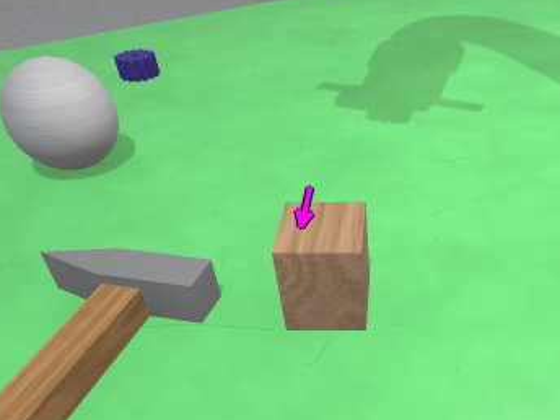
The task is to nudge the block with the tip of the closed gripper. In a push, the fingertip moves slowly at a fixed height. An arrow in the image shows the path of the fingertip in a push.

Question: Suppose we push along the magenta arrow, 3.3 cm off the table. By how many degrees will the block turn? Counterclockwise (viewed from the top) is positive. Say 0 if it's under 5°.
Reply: 6
